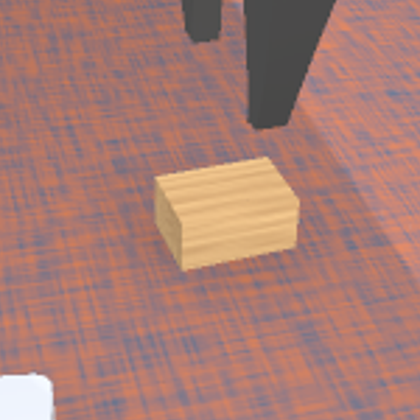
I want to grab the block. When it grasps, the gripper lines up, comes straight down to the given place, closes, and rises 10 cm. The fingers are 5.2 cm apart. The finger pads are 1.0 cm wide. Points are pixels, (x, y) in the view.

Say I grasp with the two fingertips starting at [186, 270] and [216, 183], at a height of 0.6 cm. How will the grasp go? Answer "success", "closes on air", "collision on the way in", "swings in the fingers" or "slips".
success
